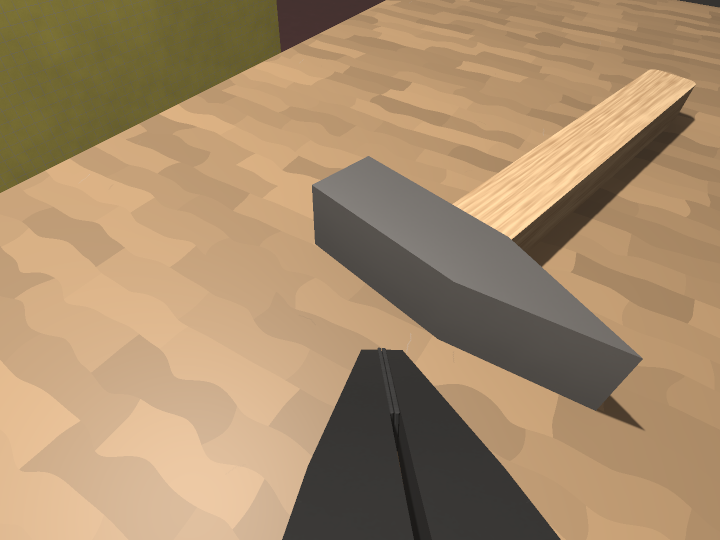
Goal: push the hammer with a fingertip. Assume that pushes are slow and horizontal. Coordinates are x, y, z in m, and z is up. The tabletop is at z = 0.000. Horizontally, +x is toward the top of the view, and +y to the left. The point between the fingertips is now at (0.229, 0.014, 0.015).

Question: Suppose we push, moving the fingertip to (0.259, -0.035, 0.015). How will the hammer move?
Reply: It slides, and turns counterclockwise by about 25° (seen from above).

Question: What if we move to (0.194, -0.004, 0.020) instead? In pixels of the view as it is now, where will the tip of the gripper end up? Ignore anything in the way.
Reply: (468, 488)

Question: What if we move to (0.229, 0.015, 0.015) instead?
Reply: (378, 362)
